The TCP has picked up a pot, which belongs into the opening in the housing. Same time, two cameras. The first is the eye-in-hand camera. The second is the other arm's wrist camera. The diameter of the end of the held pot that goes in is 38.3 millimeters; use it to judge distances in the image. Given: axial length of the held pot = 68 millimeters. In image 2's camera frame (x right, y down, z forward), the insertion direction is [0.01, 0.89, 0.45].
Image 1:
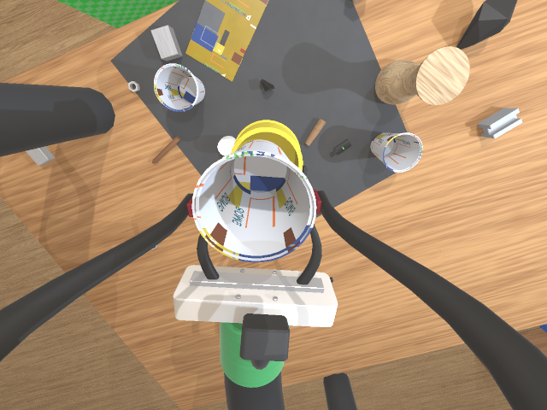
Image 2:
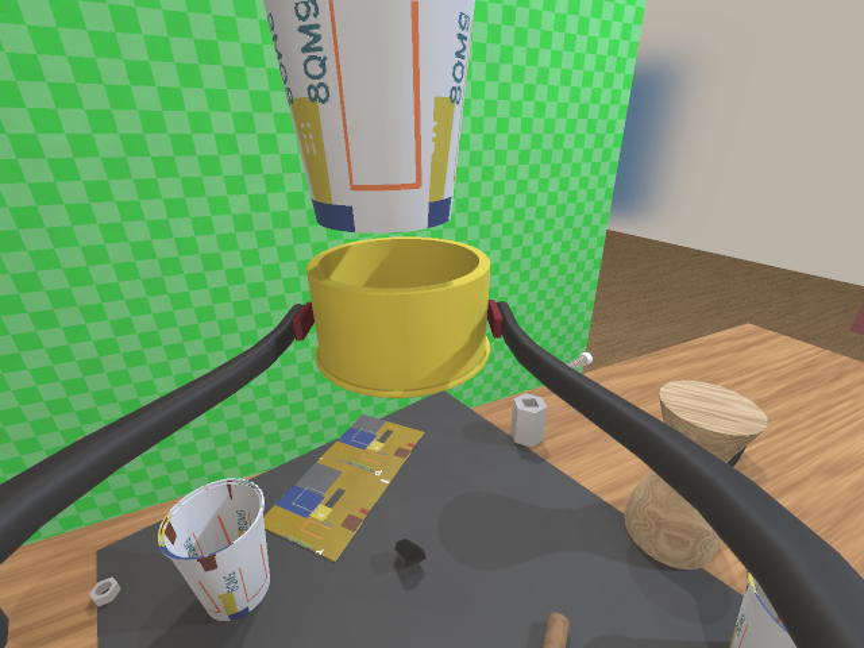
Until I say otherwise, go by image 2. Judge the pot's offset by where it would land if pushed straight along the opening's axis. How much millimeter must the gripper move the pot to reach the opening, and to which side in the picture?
3.7 mm to the right
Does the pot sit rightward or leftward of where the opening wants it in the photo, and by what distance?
Leftward, 3.7 mm
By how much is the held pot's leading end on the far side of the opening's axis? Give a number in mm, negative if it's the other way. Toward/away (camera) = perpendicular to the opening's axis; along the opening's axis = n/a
1.8
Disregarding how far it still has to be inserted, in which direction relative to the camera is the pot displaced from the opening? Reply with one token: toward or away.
away
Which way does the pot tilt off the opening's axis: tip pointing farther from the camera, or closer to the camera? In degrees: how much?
0.0°
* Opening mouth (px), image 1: (266, 165)
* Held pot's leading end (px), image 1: (260, 167)
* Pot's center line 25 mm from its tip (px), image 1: (258, 179)
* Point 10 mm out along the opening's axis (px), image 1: (265, 169)
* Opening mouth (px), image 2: (399, 259)
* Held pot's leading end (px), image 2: (384, 216)
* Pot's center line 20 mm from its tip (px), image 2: (380, 141)
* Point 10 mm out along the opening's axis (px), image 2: (398, 225)
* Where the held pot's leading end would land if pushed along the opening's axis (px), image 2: (387, 257)
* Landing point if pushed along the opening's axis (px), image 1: (261, 163)
